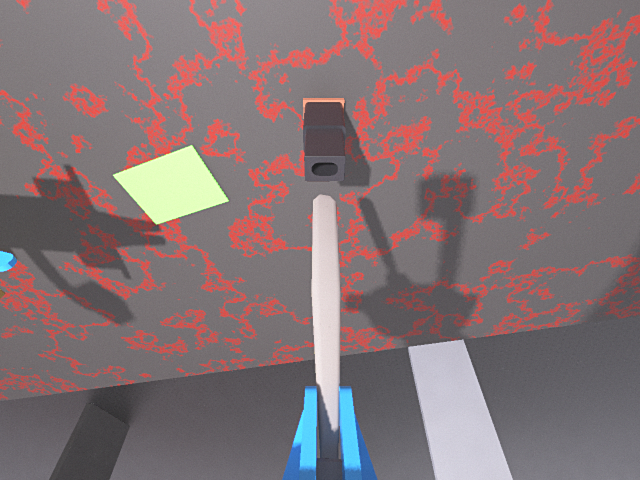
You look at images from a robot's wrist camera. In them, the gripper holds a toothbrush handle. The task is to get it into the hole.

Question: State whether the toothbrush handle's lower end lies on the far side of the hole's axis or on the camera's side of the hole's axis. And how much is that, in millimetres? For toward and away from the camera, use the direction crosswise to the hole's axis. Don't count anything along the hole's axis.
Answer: 2 mm to the far side

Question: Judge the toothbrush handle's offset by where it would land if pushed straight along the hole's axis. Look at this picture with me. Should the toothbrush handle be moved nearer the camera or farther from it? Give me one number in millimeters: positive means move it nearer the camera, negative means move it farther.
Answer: +2 mm

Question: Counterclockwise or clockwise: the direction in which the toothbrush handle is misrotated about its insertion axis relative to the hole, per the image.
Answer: clockwise

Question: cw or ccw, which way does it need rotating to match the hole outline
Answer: ccw

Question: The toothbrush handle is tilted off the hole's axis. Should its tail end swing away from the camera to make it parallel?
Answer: No

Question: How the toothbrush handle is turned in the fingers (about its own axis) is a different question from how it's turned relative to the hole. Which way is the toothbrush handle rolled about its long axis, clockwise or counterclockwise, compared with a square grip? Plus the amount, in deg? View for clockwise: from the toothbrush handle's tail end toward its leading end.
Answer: 13 deg clockwise

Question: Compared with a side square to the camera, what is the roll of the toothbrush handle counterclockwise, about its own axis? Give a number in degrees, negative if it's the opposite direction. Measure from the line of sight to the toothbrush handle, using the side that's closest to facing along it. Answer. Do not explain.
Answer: -14

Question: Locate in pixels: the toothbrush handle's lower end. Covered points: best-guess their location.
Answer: [324, 197]

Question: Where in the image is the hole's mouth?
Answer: [324, 169]

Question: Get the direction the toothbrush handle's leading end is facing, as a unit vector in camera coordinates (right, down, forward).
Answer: [0.00, -0.76, 0.65]

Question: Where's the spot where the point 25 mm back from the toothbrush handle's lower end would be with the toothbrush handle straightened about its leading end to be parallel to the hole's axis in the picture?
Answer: [325, 228]

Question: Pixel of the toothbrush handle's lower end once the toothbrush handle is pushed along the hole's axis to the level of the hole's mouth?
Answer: [324, 172]
